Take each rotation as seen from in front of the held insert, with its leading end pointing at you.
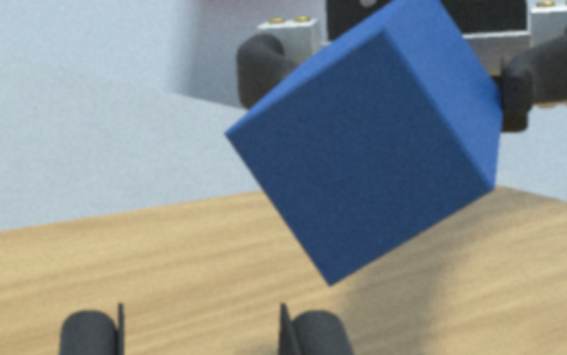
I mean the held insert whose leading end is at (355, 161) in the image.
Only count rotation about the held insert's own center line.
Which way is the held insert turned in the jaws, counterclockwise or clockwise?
counterclockwise
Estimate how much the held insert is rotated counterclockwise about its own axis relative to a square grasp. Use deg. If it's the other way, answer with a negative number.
31
